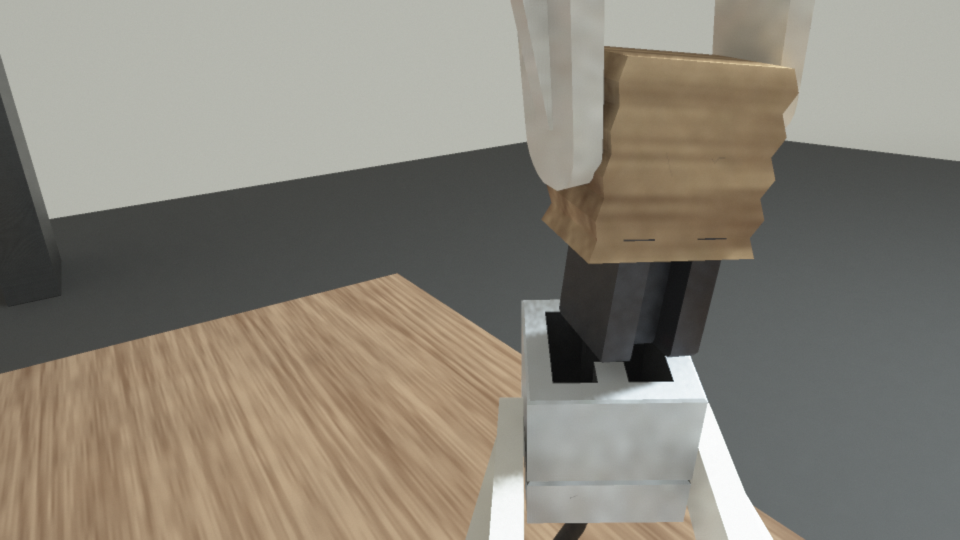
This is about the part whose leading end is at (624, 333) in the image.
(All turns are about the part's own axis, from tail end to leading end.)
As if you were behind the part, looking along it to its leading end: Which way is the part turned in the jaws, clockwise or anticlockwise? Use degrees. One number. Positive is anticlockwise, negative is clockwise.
-7.3

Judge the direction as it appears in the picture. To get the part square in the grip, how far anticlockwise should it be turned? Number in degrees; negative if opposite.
7.3

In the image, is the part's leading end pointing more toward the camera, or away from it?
away
